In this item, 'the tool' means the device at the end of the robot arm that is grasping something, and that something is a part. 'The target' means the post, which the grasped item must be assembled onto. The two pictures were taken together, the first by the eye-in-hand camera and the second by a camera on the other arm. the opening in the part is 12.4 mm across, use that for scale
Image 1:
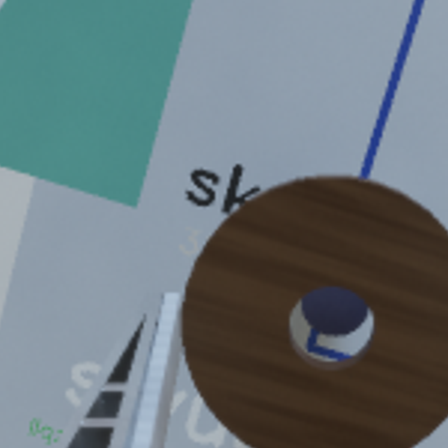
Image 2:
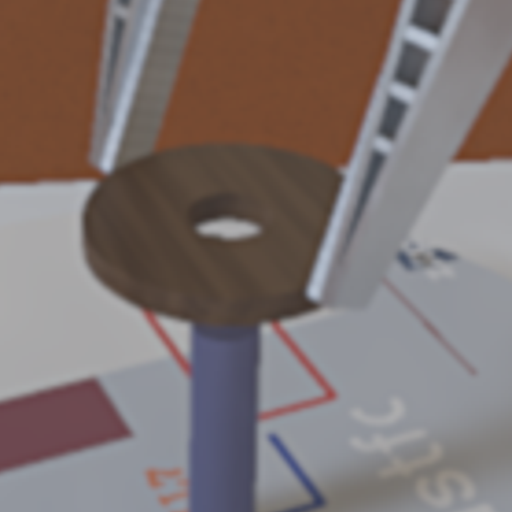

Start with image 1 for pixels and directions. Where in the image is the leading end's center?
(331, 321)
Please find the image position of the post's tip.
(335, 303)
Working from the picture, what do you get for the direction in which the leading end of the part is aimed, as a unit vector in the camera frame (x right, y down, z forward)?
[0.00, -0.24, 0.97]
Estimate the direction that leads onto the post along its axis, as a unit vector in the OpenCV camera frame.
[0.00, -0.24, 0.97]
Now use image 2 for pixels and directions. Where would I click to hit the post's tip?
(225, 320)
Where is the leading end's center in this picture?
(228, 243)
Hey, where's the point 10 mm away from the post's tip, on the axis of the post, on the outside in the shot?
(226, 265)
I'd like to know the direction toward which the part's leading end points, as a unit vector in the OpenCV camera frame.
[-0.01, 0.86, 0.51]
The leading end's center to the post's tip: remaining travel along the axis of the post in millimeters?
14.3 mm
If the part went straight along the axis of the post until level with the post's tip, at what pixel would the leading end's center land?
(226, 322)
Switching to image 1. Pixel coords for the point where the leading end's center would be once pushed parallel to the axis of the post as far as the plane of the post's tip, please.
(331, 301)
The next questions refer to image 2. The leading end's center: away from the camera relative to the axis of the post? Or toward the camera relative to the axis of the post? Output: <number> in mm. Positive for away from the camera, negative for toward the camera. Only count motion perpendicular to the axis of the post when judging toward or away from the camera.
-0.7
